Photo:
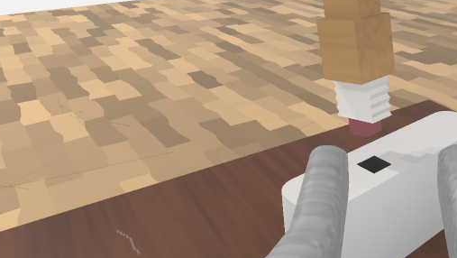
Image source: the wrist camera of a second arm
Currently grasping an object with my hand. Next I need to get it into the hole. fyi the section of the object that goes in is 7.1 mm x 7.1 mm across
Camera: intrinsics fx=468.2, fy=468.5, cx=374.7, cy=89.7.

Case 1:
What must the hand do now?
Tilt the object's rear end 6° to the right and 6° toward the viewer, pivoting on its bottom. Shift the object 0.24 cm to the right and 0.55 cm toward the viewer. Then guide it straight in.
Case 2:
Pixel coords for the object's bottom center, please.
[366, 131]
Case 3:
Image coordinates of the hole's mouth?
[374, 164]
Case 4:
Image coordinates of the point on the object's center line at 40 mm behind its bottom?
[351, 4]
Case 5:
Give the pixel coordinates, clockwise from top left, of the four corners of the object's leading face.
[350, 133], [366, 126], [382, 130], [366, 137]
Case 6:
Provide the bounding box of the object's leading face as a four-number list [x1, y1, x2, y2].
[350, 126, 382, 137]
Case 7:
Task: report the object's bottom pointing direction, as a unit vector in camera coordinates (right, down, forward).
[0.10, 0.96, 0.27]
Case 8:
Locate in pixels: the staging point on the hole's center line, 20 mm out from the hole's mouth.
[374, 105]
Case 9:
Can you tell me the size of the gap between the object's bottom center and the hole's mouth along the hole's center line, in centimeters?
0.85 cm
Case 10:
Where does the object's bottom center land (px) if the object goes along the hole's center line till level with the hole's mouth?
[366, 155]
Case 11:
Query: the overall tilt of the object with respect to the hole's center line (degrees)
8°
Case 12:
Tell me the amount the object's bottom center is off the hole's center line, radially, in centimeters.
0.60 cm
